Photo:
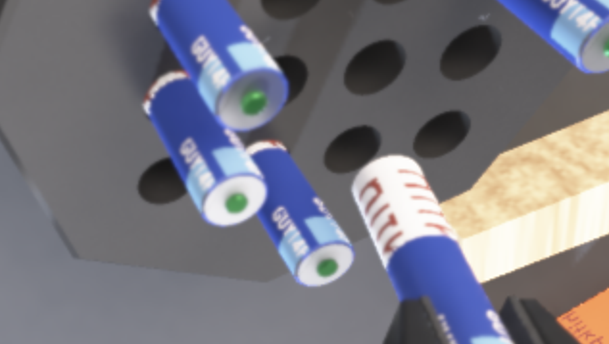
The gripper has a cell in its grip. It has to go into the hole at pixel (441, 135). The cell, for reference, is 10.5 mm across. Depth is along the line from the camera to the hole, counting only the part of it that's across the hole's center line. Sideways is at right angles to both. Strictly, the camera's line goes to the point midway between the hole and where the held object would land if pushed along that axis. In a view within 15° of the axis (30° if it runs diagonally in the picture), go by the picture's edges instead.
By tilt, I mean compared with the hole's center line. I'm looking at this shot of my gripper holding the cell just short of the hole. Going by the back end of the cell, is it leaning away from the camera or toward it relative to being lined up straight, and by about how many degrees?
Toward the camera, 8.0°
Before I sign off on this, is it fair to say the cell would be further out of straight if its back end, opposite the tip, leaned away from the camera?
No
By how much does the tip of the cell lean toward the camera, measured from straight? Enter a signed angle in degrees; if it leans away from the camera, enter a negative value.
-8.0°
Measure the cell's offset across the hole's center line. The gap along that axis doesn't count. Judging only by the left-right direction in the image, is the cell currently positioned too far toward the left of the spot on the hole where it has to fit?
Yes
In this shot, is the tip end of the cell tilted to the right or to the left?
It's tilted to the right.
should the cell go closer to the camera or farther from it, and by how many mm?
farther from the camera, 27.2 mm
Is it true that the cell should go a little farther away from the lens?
Yes
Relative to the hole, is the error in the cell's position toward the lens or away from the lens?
Toward the lens
